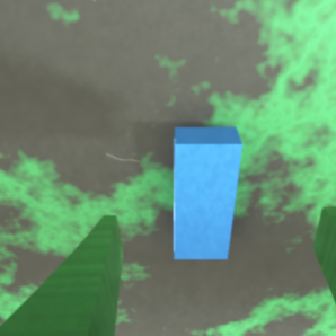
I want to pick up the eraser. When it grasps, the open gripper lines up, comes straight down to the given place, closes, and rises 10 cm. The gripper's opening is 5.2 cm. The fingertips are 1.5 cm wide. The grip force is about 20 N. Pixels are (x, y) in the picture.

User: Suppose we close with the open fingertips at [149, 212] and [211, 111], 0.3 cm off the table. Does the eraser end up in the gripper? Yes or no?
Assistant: No
